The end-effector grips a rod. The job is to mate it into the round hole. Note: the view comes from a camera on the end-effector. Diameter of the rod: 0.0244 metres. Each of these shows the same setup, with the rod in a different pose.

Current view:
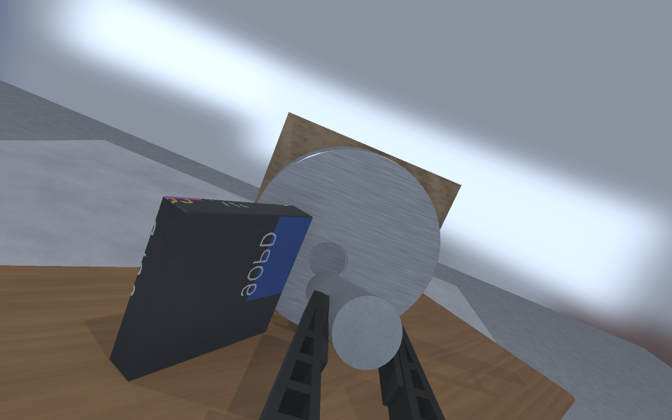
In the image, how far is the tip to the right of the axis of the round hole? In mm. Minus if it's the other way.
-3
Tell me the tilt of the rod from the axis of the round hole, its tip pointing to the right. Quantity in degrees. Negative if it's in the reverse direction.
-7
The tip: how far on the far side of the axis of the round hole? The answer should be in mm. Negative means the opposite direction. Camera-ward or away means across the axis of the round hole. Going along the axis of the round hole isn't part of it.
6
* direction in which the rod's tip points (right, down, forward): [-0.16, 0.08, 0.98]
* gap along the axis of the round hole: 32 mm

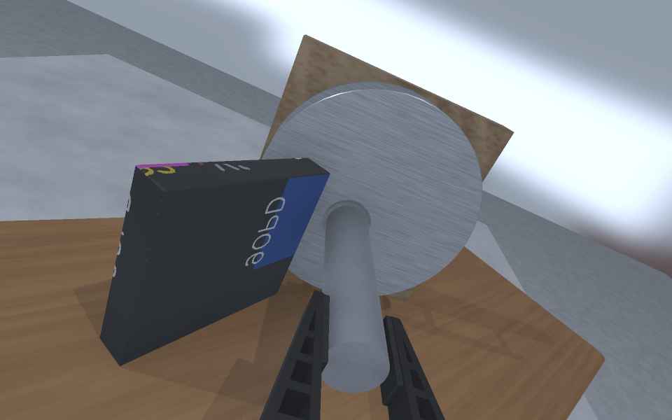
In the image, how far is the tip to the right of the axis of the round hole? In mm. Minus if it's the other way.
0
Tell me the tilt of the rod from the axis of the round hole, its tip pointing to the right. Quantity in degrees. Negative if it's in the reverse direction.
0
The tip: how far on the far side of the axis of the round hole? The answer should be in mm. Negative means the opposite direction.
0
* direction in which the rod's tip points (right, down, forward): [0.00, -0.44, 0.90]
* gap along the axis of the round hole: 3 mm

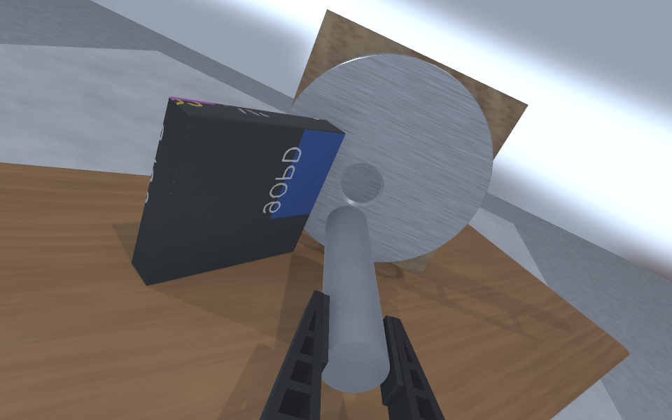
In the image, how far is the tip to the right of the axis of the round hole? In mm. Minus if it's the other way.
-5
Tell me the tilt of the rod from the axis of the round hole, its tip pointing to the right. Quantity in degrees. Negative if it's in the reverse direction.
-6
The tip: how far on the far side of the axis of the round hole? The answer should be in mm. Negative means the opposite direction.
16
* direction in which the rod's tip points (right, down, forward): [0.00, -0.44, 0.90]
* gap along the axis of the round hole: 25 mm

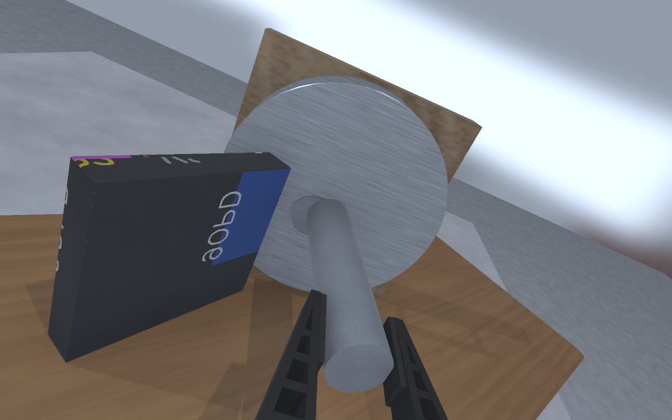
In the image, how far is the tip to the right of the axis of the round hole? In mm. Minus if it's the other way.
9
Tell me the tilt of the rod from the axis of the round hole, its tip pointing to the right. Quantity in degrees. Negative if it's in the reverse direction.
-7
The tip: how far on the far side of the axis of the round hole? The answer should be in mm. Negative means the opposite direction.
-2
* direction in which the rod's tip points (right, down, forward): [-0.12, -0.48, 0.87]
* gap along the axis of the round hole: 2 mm
